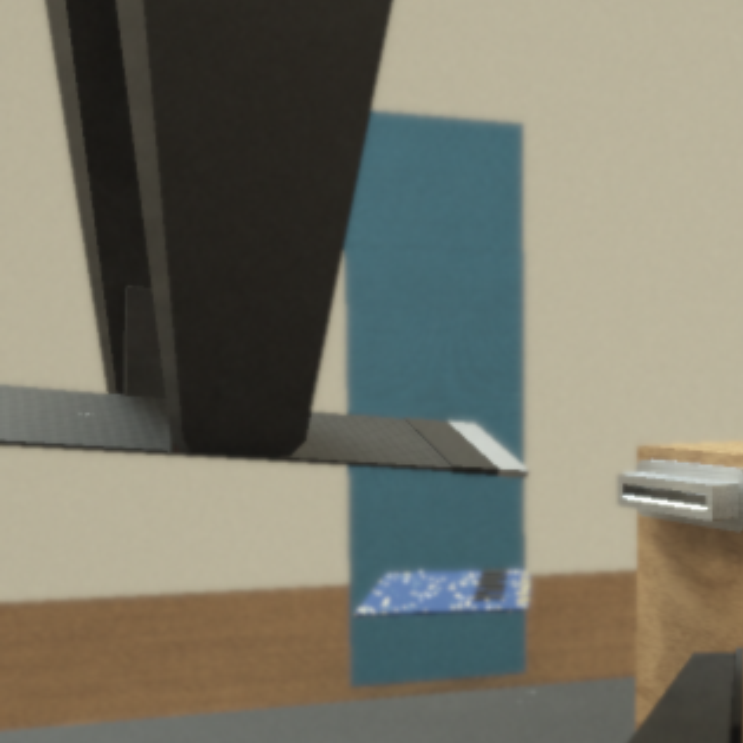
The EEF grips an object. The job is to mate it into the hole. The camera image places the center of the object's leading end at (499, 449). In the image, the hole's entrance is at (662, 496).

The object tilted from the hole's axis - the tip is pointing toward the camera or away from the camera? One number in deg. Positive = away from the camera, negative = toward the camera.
-5
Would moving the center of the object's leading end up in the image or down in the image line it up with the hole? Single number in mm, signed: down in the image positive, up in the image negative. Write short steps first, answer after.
Tip at (499, 449), hole at (662, 496)
Gap along the axis ≈ 27.1 mm
Pushed straight in, it lands at (661, 442)
Its miss has a component of 53.0 px up in the image
Scale that way ≈ 6.62 px/mm
Offset = 53.0 / 6.62 = 8.0 mm
Answer: 8.0
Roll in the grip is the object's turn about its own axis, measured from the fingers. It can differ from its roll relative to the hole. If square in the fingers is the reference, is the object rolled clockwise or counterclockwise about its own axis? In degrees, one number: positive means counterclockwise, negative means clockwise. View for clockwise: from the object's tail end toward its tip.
-17
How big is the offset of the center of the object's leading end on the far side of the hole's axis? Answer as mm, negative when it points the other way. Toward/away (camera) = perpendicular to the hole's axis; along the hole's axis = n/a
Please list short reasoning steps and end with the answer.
Tip at (499, 449), hole at (662, 496)
Gap along the axis ≈ 27.1 mm
Pushed straight in, it lands at (661, 442)
Its miss has a component of 2.7 px toward the camera
Scale that way ≈ 4.02 px/mm
Offset = 2.7 / 4.02 = 0.7 mm
Answer: -0.7
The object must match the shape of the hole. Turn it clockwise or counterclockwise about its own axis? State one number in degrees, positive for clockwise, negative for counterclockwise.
-16
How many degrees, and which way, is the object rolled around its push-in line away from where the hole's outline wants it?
16° clockwise.
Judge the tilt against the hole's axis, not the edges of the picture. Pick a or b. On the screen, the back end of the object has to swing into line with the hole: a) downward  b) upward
a
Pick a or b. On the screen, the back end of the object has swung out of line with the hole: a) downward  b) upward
b
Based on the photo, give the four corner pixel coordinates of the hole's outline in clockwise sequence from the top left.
(623, 485), (704, 496), (704, 507), (623, 495)
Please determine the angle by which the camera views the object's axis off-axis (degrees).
66°
